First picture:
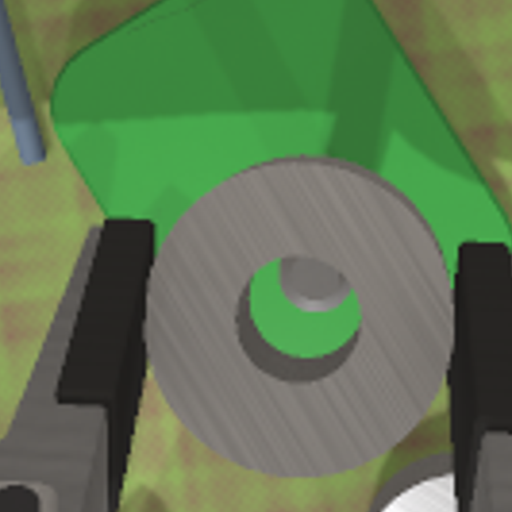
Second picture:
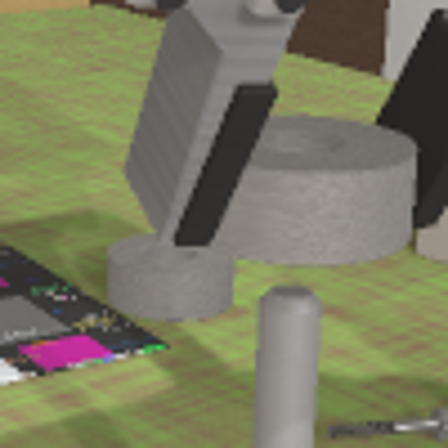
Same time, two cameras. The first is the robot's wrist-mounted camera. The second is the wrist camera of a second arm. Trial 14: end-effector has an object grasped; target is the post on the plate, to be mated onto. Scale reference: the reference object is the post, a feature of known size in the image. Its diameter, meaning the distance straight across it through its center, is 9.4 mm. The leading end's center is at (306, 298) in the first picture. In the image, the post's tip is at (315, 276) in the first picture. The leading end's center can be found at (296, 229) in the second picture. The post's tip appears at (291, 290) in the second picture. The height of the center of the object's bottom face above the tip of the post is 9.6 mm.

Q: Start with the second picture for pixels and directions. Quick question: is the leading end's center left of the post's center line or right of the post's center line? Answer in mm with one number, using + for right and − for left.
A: 0.3

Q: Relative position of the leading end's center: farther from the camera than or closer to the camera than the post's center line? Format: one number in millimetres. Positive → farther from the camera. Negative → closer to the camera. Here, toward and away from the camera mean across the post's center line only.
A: -1.0
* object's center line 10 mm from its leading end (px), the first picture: (300, 314)
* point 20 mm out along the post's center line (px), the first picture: (304, 308)
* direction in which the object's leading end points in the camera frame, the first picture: [0.06, 0.05, 1.00]
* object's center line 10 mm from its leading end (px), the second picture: (299, 160)
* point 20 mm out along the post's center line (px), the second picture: (298, 155)
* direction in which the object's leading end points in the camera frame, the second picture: [-0.06, 0.89, 0.45]
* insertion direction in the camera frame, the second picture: [-0.07, 0.89, 0.46]
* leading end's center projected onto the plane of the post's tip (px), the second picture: (292, 293)
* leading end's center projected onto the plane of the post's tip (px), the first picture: (312, 284)
